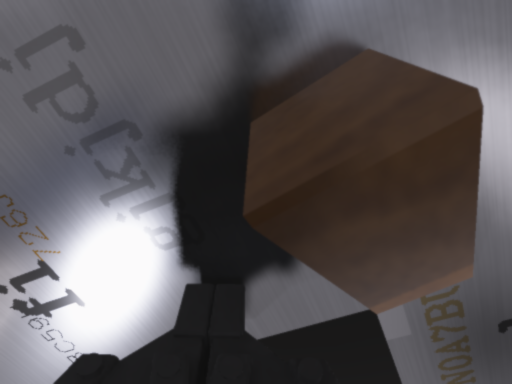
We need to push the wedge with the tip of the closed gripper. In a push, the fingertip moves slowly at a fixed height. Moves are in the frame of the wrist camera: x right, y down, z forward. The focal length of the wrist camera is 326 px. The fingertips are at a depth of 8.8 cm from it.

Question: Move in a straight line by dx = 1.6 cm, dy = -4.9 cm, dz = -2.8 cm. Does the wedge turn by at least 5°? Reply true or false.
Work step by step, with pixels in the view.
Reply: The push goes from [217, 313] to [285, 102].
In the view, it goes mostly up.
The center of mass is at [371, 203]. Projected to the push's height, it's at [360, 184].
The push's line passes left of the center of mass.
Pushing up, left of the center of mass, turns it clockwise.
Answer: true

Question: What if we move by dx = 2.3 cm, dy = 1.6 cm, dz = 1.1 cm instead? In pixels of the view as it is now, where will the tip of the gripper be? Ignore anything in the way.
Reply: [295, 352]

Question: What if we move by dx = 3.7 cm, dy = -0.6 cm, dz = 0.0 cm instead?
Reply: [353, 289]

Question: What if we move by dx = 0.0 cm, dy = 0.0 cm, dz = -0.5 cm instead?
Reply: [214, 320]
